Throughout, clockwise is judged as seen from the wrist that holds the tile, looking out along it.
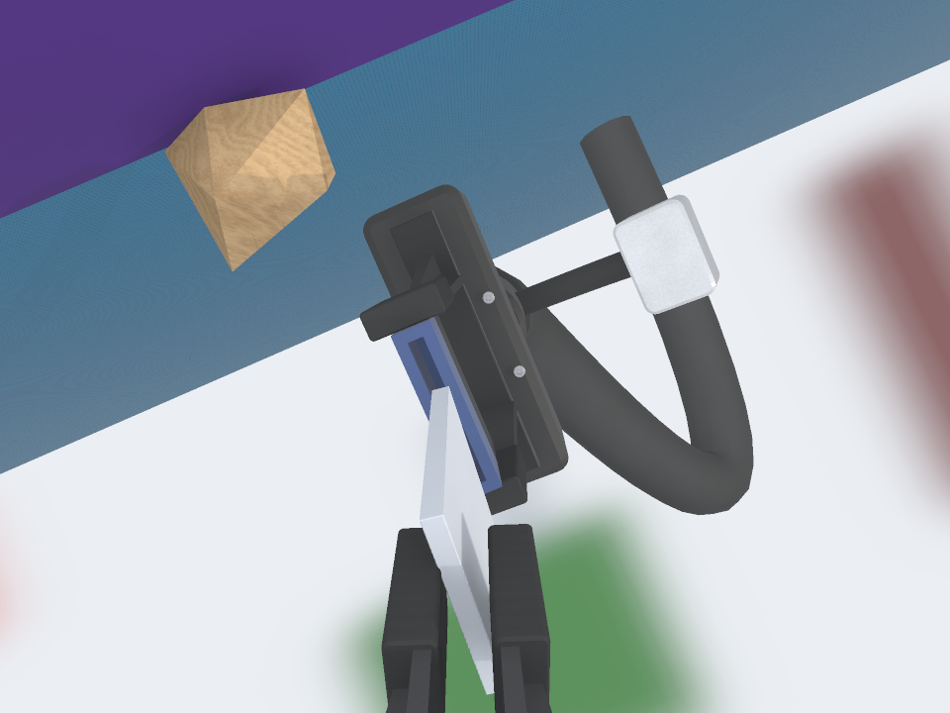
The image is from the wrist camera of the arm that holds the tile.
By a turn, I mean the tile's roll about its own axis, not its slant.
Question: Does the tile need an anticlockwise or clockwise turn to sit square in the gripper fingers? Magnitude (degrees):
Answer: clockwise, 14 degrees
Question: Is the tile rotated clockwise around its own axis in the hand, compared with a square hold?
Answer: no
